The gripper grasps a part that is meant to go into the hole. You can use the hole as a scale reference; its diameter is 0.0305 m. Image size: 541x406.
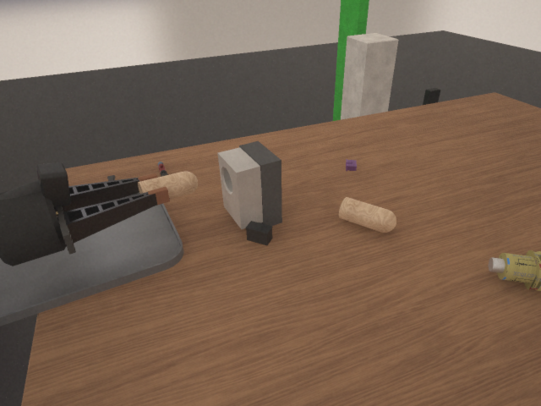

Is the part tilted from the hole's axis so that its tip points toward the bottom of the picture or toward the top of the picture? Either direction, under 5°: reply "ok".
ok
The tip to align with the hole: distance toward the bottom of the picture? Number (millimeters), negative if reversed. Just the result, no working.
9.6
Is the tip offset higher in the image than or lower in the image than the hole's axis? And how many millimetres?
9.6 mm higher
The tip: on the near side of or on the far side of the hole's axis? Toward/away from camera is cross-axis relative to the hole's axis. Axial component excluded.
Far side
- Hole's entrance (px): (226, 180)
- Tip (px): (197, 180)
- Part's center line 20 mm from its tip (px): (181, 184)
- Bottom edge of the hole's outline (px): (230, 192)
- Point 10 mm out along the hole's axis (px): (219, 182)
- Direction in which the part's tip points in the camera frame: [0.87, -0.26, 0.42]
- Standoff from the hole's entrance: 29.8 mm
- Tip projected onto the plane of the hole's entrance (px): (219, 174)
